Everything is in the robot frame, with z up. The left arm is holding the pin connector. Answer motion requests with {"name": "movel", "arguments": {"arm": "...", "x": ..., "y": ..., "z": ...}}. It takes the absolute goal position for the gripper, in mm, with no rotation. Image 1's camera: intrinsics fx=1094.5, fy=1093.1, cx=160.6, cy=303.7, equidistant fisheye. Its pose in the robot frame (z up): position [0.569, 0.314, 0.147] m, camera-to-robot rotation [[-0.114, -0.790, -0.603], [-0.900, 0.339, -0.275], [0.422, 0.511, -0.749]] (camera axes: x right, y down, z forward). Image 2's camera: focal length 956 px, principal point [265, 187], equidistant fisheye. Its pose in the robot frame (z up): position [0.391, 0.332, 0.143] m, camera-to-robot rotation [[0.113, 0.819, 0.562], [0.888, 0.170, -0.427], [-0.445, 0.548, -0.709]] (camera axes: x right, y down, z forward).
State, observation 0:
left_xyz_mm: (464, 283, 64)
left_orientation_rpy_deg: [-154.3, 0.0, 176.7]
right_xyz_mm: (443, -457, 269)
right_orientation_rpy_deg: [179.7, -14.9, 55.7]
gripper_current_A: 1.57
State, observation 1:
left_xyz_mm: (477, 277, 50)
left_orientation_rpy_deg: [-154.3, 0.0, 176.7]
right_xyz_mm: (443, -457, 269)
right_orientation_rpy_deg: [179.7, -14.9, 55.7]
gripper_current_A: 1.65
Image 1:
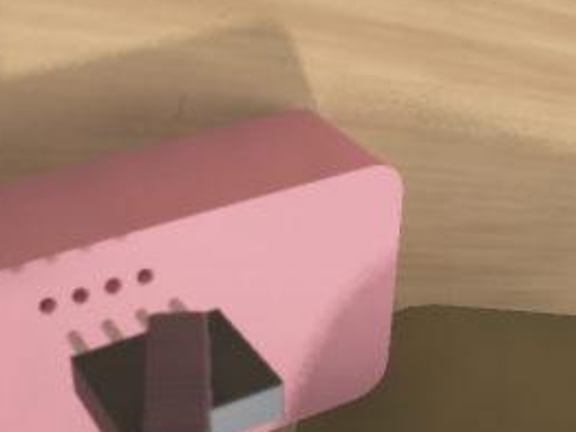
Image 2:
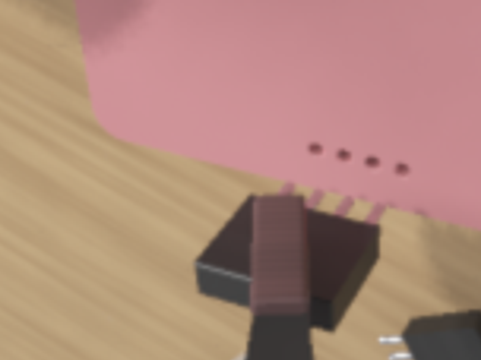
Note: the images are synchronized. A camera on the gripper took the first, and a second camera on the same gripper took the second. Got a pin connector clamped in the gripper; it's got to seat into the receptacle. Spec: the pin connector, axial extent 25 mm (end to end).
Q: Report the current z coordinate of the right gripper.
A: 269 mm

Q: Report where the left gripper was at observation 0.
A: (464, 283, 64)

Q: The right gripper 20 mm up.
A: {"name": "movel", "arguments": {"arm": "right", "x": 443, "y": -457, "z": 289}}

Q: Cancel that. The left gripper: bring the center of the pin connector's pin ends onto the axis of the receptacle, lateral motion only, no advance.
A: {"name": "movel", "arguments": {"arm": "left", "x": 476, "y": 277, "z": 50}}
